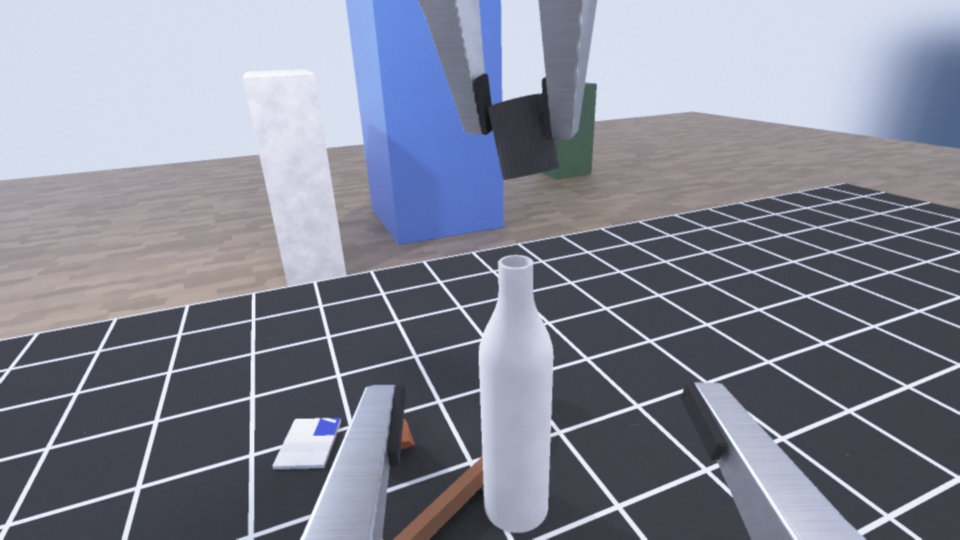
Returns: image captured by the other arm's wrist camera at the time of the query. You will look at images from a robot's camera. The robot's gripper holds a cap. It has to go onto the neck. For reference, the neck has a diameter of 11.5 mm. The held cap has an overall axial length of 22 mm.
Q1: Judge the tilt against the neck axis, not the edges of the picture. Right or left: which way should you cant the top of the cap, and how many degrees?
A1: Right, 12 degrees
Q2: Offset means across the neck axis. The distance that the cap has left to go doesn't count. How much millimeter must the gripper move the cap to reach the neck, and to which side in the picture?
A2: 4.7 mm to the left
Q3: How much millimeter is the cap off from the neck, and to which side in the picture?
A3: 4.7 mm to the right
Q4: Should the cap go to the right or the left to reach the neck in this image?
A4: The left
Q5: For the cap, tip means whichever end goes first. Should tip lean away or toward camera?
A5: away
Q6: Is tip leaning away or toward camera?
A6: toward
